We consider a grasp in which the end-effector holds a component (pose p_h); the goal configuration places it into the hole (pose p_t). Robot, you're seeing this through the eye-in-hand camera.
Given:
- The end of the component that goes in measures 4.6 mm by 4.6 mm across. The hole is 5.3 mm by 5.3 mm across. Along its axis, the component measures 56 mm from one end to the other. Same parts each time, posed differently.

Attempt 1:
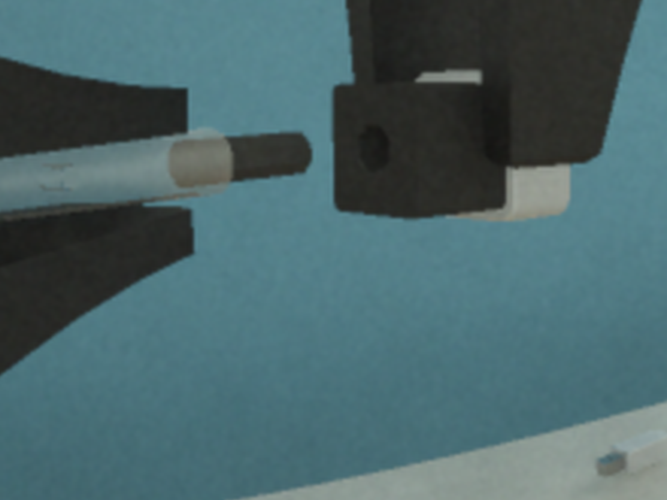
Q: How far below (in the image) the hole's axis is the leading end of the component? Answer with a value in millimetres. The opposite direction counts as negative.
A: -0.1
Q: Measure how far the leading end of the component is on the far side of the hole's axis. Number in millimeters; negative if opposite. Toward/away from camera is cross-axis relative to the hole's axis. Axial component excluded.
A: +2.2
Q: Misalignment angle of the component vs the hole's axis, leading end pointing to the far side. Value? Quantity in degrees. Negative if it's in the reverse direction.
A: +7
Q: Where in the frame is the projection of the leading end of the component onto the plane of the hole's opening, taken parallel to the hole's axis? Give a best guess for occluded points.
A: (360, 149)

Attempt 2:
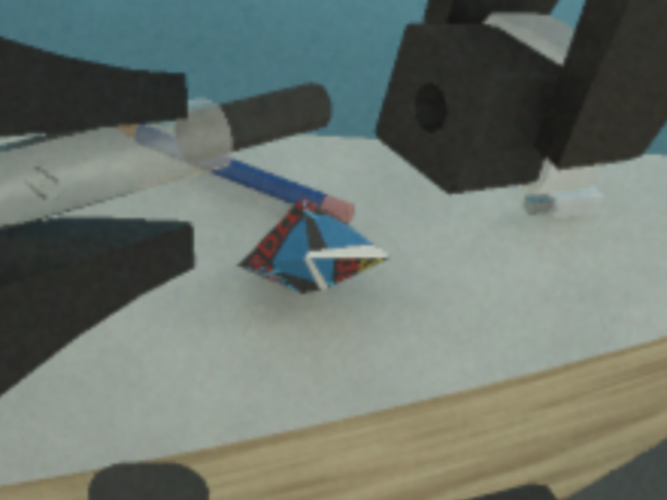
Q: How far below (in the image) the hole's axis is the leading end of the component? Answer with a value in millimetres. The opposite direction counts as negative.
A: -1.0
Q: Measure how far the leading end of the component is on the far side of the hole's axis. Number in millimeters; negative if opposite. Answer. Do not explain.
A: +1.8
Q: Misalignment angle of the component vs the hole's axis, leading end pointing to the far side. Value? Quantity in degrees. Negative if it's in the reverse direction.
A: -7
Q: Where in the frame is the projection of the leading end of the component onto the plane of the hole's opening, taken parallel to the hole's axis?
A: (417, 99)

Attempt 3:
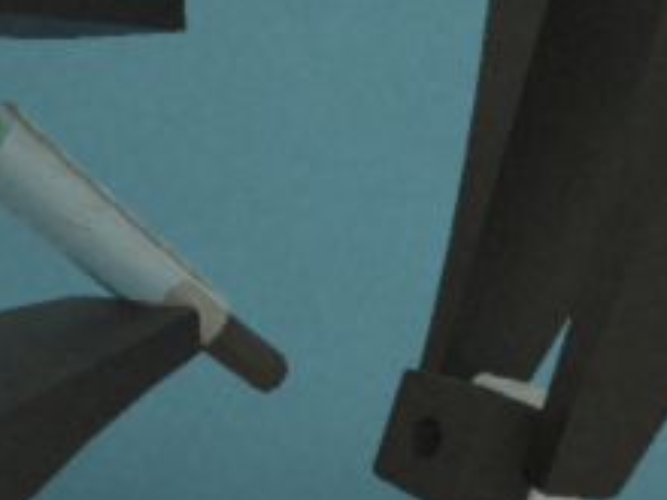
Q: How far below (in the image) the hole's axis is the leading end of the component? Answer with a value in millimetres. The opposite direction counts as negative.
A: -3.9
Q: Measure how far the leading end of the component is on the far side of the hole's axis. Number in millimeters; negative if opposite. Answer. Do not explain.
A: +0.4
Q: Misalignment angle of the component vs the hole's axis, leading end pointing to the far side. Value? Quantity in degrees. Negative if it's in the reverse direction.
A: +9
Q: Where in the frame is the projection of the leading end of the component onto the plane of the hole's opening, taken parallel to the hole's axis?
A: (428, 407)

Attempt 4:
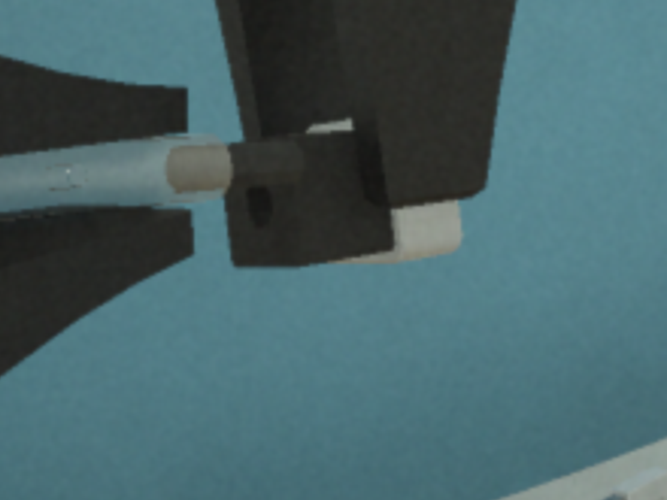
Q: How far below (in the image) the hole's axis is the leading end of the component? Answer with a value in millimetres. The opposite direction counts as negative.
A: -4.3
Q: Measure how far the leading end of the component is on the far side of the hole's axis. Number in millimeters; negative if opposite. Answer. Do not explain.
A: -8.0
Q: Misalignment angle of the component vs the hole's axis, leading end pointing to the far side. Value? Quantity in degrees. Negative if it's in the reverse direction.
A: +10
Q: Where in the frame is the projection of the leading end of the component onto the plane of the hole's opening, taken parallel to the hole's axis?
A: (293, 161)

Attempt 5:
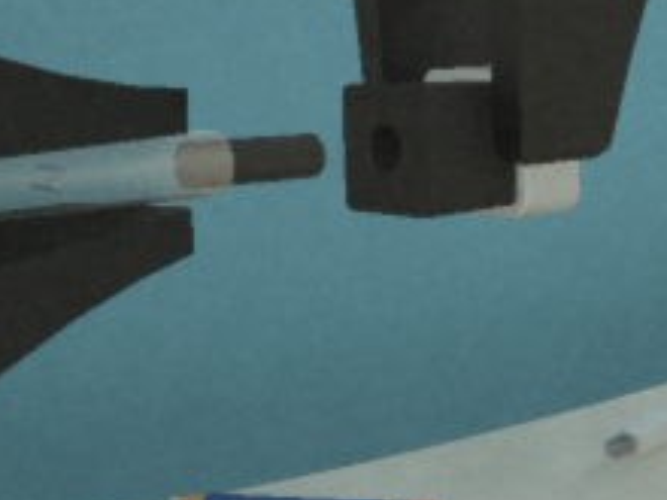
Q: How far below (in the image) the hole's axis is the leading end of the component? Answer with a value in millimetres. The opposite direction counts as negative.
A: 0.0
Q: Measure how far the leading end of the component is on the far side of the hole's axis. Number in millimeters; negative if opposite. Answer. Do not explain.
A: 0.0
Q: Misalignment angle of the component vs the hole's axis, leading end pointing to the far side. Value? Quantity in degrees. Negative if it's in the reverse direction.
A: 0
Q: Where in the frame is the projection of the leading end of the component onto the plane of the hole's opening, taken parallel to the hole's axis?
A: (384, 149)

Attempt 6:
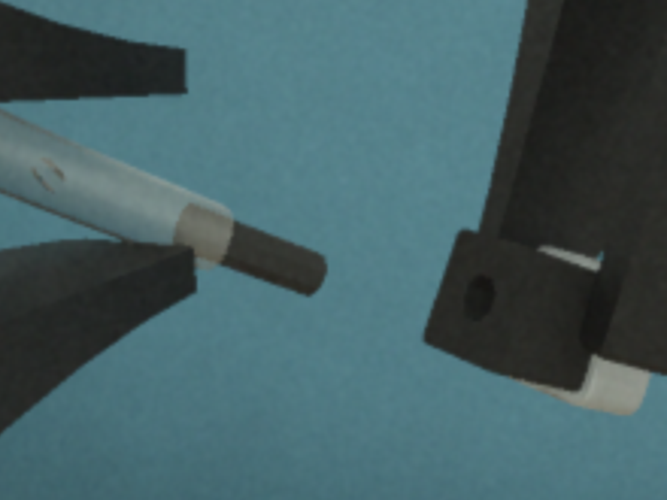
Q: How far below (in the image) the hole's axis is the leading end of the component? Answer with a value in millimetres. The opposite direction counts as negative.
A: +3.0
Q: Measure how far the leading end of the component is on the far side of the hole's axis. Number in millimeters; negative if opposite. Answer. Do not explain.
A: +1.2
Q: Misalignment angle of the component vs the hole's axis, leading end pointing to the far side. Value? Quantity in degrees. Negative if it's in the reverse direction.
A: -1
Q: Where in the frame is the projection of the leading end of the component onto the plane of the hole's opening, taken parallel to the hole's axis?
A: (464, 320)

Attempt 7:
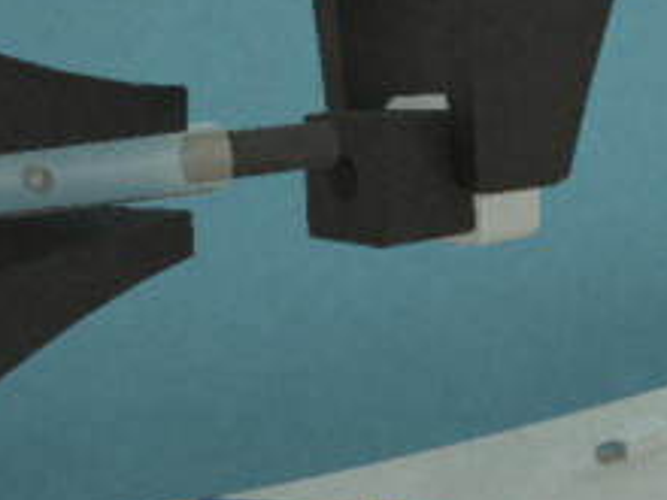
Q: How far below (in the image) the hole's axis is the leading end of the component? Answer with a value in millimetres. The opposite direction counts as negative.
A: -4.0
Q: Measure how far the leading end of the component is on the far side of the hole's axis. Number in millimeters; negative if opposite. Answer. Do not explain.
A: -8.4
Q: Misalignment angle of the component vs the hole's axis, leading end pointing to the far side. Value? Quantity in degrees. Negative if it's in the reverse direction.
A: -10
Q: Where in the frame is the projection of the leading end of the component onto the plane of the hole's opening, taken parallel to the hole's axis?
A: (386, 139)

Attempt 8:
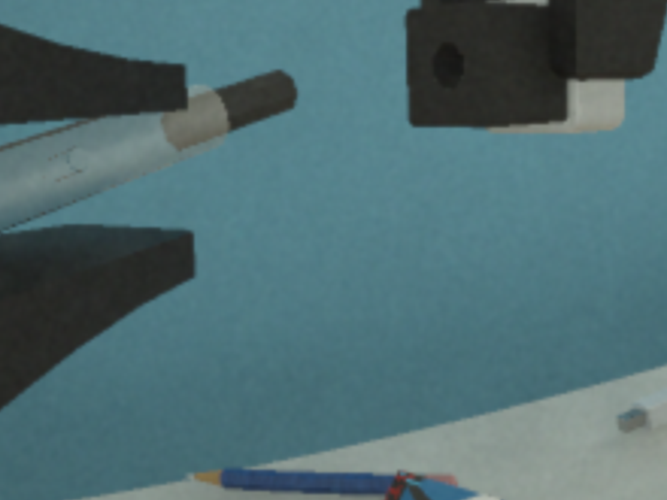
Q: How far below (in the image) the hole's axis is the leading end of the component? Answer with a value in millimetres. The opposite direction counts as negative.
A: +2.3
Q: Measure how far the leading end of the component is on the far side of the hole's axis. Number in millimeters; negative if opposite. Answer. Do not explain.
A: +2.8
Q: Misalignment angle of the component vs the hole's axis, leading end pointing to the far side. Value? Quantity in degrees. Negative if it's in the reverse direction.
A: +12
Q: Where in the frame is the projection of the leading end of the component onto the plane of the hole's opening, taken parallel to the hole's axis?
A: (431, 85)
